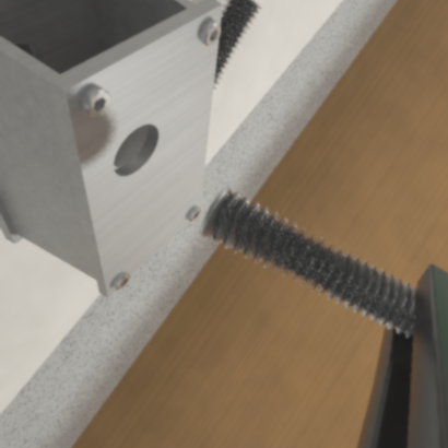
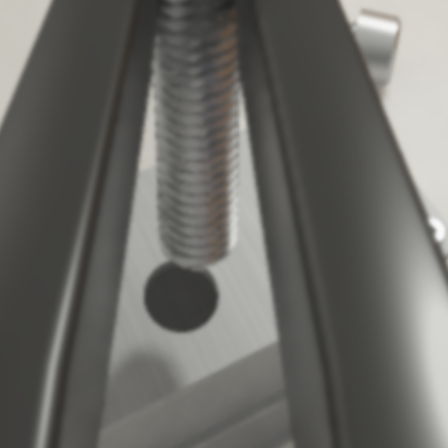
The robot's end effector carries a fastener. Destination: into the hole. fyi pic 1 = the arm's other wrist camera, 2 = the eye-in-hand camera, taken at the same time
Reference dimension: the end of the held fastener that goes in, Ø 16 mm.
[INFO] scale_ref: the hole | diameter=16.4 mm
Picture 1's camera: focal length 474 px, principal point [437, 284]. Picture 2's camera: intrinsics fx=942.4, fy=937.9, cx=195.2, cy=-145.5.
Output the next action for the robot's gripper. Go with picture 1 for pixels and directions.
Swing the fastener's back end 5 degrees down in the image and 6 degrees toward the camera, pivoting on its leading end. Shift the fastener 2.6 mm up in the image and 0.9 mm toward the camera. Then slide it straight in.
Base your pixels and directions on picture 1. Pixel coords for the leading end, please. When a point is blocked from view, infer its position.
[213, 210]
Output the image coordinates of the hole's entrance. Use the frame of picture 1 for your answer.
[137, 150]
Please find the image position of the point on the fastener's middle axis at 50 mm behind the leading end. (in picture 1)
[372, 292]
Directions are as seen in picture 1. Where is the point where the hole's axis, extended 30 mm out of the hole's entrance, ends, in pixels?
[237, 214]
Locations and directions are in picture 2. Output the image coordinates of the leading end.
[196, 237]
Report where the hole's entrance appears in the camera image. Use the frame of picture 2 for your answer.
[181, 294]
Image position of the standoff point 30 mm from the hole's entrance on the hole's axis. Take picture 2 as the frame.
[183, 218]
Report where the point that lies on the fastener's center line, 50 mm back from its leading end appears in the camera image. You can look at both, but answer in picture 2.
[197, 45]
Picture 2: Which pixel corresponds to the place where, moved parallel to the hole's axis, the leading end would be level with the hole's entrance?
[193, 297]
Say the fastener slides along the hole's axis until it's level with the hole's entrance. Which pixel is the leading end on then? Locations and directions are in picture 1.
[132, 159]
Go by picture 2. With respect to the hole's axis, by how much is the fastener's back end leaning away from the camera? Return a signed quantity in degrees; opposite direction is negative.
8
